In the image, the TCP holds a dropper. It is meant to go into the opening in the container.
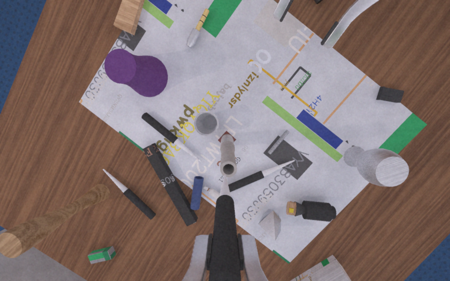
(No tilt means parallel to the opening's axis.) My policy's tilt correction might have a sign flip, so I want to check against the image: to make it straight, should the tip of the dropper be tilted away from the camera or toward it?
The tip should be tilted toward the camera.

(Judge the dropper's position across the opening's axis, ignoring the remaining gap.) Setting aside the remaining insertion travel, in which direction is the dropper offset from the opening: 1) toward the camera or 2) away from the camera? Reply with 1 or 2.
2

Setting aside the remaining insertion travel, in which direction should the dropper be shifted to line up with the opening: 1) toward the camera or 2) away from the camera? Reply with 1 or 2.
1

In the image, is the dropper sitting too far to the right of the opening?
No

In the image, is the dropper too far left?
Yes
